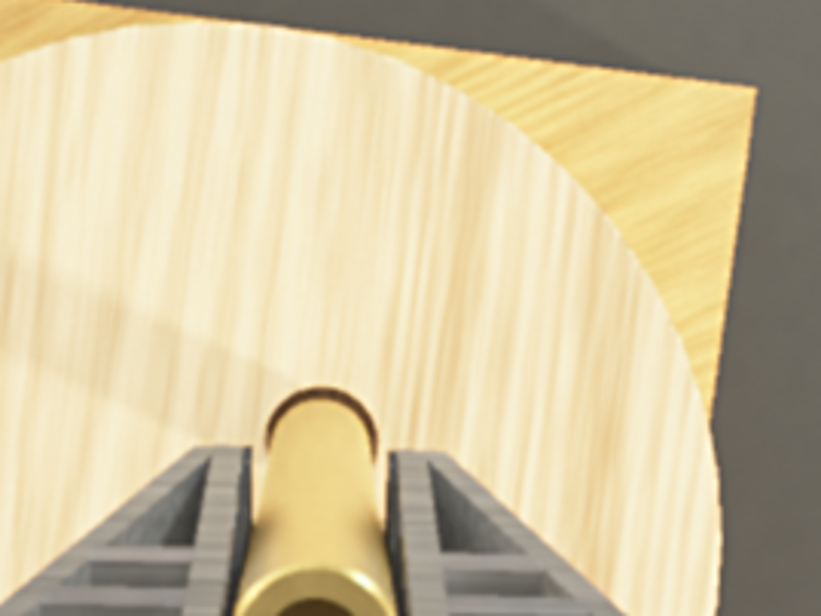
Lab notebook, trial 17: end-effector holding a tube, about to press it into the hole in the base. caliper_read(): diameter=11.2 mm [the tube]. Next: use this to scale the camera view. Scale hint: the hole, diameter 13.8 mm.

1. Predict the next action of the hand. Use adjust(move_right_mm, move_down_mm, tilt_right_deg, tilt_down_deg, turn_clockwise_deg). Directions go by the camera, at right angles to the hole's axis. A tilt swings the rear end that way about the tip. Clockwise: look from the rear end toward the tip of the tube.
adjust(0.1, 0.2, 0, 0, 0)
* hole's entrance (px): [321, 443]
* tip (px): [320, 448]
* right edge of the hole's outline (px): [379, 443]
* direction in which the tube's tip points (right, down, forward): [0.00, -0.08, 1.00]
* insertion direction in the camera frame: [0.00, -0.08, 1.00]
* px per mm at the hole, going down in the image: 8.4
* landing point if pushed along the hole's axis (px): [320, 441]
